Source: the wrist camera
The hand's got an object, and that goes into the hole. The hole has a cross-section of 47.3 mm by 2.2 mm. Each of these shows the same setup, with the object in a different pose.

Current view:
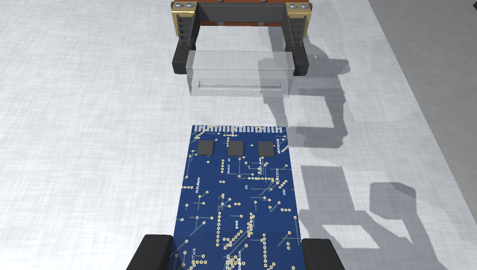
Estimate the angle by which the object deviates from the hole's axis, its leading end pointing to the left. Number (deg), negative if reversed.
0.0
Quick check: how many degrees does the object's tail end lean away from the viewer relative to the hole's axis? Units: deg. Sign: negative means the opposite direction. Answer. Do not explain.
0.0
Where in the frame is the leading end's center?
(239, 126)
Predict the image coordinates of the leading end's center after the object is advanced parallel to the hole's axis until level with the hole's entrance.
(239, 87)

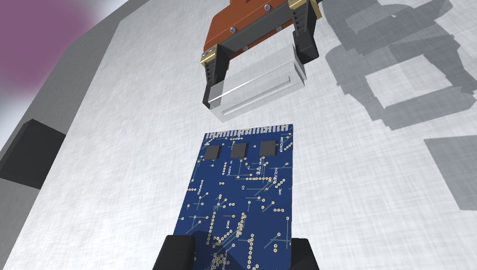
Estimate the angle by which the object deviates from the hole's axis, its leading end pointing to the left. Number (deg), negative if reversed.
-5.6
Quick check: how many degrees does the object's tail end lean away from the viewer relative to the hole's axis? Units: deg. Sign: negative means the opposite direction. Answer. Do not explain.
1.8
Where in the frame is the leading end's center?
(246, 129)
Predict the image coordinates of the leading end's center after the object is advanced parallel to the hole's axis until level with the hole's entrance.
(248, 91)

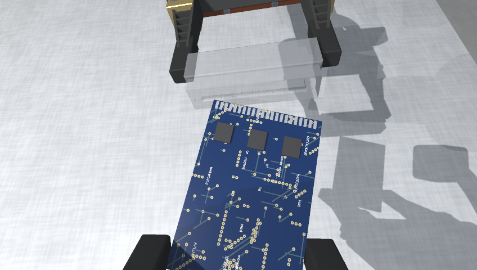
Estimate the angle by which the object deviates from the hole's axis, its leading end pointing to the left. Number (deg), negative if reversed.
-14.4
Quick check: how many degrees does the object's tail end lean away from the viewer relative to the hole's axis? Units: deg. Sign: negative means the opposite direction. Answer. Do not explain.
14.3
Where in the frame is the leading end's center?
(266, 110)
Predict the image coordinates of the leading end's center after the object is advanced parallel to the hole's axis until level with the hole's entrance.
(265, 92)

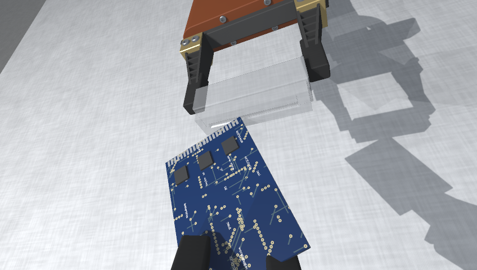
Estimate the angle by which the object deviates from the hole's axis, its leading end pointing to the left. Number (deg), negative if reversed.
19.1
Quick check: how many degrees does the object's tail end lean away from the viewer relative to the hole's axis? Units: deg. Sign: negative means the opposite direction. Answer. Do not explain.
-10.4
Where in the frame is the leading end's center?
(202, 140)
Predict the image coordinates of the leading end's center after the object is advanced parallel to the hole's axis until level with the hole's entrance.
(204, 126)

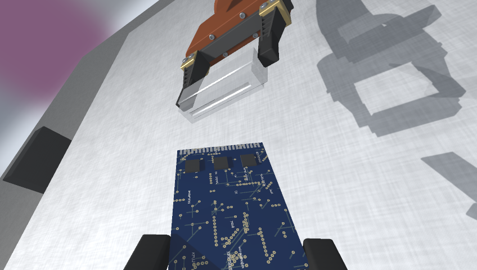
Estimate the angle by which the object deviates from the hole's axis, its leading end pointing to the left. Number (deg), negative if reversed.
11.8
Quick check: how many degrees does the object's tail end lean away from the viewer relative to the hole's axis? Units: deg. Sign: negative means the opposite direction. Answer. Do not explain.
-13.2
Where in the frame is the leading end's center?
(220, 147)
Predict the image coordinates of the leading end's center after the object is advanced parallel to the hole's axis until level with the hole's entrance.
(228, 107)

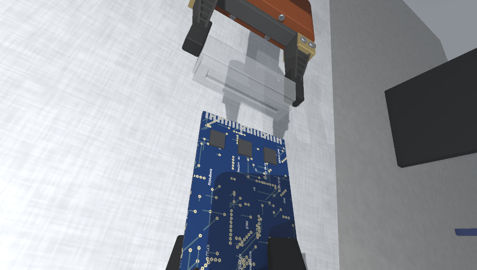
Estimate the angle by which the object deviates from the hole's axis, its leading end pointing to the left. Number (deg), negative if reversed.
6.6
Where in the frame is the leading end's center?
(245, 126)
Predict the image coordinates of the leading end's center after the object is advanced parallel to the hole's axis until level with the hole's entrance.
(250, 92)

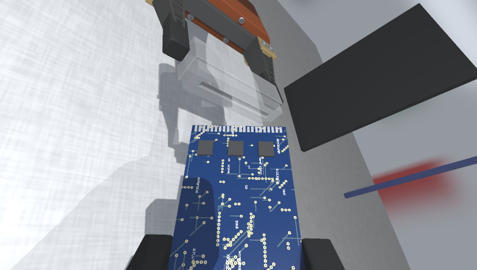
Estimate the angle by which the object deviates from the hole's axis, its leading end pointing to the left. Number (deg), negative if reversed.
-11.3
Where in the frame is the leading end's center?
(239, 126)
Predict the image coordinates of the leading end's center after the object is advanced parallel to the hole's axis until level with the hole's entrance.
(233, 105)

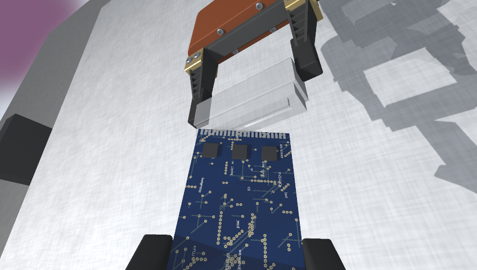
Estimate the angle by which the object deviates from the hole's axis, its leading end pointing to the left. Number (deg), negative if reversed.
-2.1
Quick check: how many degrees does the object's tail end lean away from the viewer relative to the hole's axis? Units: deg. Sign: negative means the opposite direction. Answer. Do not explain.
-4.4
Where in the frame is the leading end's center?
(243, 131)
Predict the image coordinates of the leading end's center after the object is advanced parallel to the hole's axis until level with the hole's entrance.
(243, 126)
